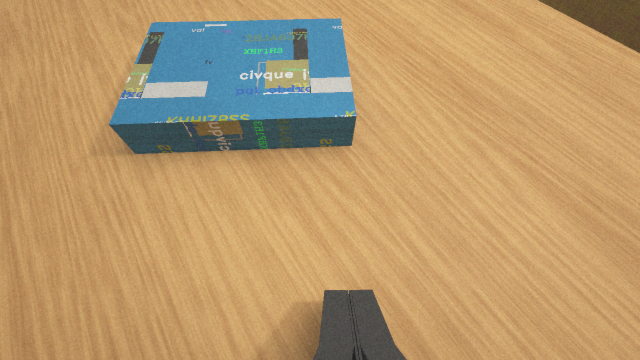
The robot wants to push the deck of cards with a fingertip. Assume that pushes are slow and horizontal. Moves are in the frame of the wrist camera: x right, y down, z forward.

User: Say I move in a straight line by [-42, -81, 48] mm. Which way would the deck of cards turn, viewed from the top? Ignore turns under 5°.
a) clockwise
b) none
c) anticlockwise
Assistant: b

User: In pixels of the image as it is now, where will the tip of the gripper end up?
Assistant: [251, 94]

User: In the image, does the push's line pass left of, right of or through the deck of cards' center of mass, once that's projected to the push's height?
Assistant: Through it
